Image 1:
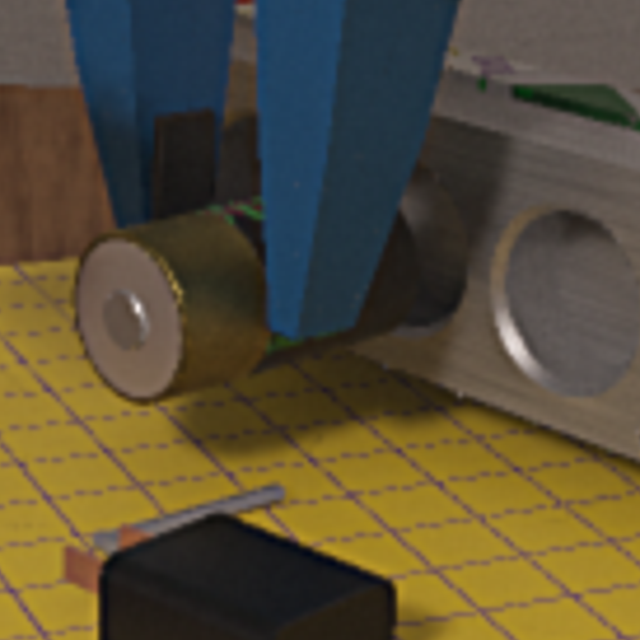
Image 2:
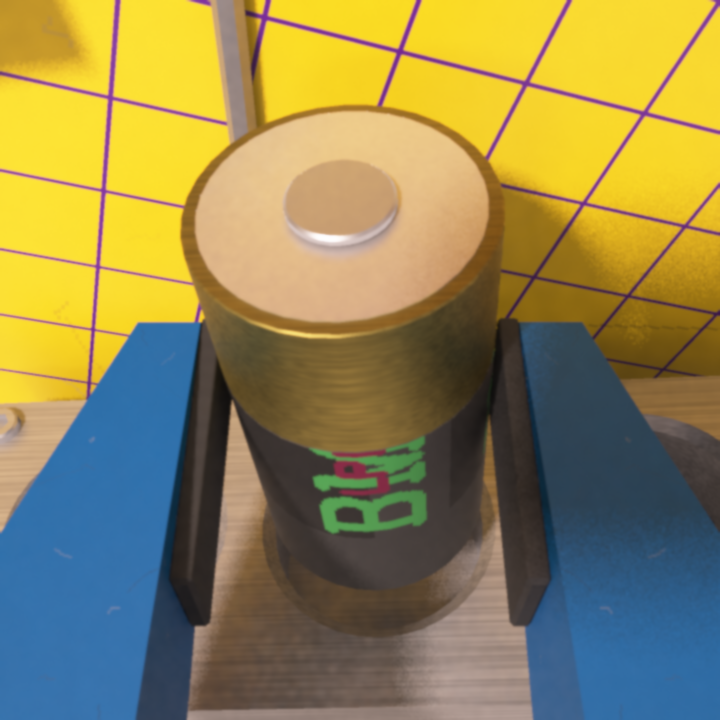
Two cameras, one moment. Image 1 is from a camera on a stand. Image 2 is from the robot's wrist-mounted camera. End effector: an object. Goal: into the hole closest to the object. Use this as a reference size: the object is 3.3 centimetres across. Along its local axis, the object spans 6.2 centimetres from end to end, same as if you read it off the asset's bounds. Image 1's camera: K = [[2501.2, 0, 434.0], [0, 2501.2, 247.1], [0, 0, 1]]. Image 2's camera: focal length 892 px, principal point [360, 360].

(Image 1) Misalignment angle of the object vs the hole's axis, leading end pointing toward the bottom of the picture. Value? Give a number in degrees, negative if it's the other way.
0

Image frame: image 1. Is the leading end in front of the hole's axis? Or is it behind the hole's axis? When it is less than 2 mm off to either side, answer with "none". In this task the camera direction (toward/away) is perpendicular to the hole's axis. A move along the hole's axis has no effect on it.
none
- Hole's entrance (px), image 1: [400, 246]
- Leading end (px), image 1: [362, 257]
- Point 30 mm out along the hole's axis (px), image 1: [292, 274]
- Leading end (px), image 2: [375, 490]
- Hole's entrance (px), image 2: [378, 521]
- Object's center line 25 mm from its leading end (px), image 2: [364, 402]
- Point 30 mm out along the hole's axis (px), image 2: [366, 426]
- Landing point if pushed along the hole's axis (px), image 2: [379, 520]
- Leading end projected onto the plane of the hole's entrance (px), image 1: [399, 247]
